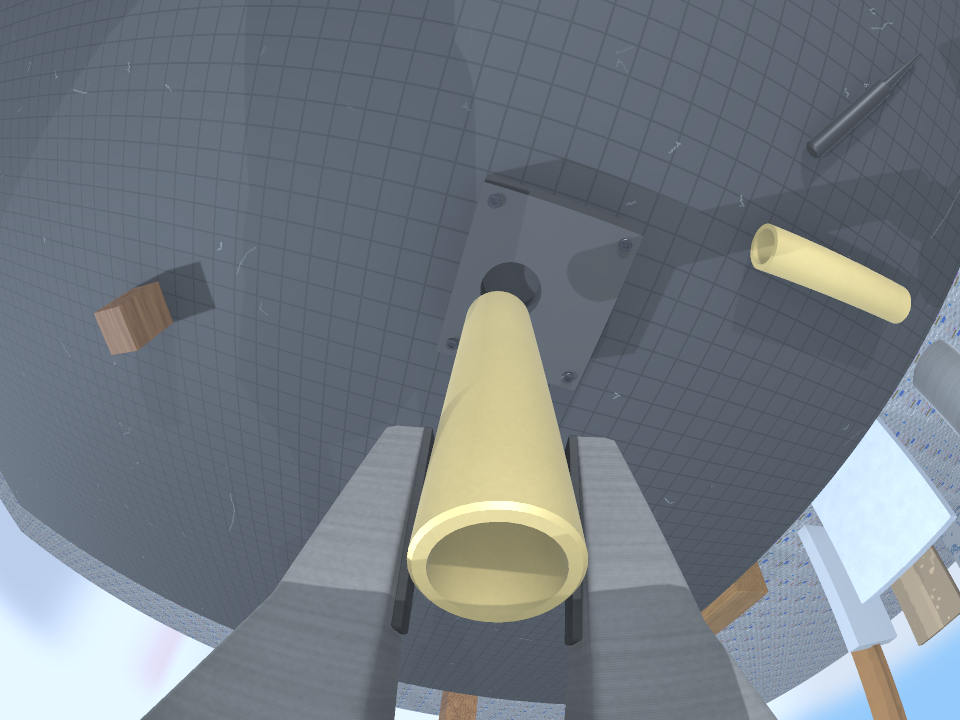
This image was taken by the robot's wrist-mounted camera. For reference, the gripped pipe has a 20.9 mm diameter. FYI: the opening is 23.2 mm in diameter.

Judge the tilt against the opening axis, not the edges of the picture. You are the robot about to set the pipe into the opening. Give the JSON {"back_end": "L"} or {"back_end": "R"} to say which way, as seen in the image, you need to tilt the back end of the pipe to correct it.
{"back_end": "L"}
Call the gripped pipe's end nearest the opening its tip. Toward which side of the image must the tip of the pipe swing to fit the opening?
Right
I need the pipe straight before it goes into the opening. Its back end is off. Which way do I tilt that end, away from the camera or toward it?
Away from the camera.
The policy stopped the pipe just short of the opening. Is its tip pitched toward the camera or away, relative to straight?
Its tip is pitched away from the camera.
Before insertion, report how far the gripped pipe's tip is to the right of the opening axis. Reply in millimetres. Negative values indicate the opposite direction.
-3.8
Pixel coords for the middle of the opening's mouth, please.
(510, 291)
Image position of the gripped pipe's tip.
(497, 322)
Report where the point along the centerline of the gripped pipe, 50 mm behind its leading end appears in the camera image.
(498, 385)
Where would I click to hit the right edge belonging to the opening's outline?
(541, 293)
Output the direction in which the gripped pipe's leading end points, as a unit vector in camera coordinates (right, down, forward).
[0.04, -0.35, 0.94]
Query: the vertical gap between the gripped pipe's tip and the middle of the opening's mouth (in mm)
27.3 mm
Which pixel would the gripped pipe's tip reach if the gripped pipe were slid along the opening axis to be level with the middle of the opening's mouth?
(500, 292)
